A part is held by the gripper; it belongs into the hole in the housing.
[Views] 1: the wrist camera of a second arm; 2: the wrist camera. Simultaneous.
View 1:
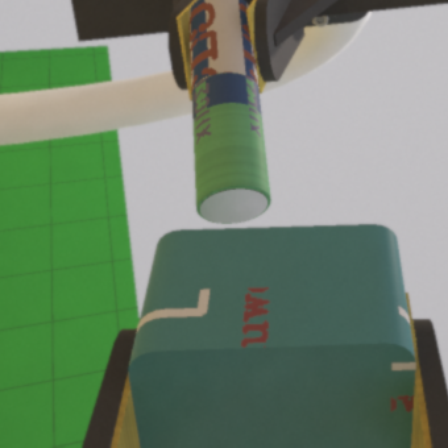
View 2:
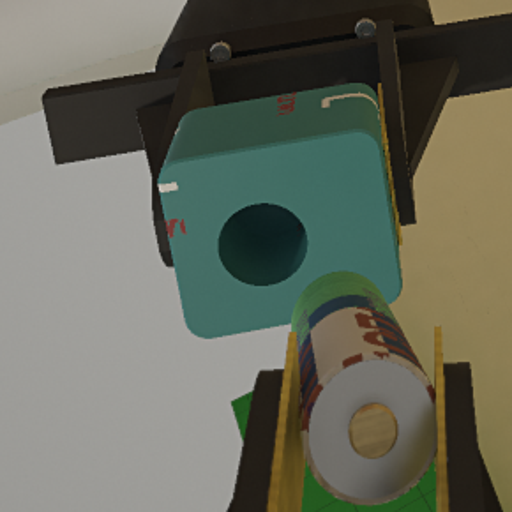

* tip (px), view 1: (234, 206)
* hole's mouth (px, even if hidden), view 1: (302, 306)
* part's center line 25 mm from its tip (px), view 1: (226, 99)
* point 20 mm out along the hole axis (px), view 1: (302, 218)
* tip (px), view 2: (340, 322)
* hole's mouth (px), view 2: (263, 244)
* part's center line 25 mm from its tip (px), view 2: (353, 365)
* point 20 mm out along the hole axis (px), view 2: (252, 313)
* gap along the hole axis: 24.8 mm
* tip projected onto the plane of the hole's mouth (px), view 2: (340, 236)
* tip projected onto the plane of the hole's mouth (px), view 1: (221, 313)

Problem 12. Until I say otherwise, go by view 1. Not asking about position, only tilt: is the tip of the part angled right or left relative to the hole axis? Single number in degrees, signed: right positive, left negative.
9

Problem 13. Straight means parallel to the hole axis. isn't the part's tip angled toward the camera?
no

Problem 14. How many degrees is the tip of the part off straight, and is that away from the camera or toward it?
20°, away from the camera

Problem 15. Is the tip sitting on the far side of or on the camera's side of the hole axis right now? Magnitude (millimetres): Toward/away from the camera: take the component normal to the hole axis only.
2.1 mm to the far side

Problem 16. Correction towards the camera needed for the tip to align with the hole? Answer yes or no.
yes
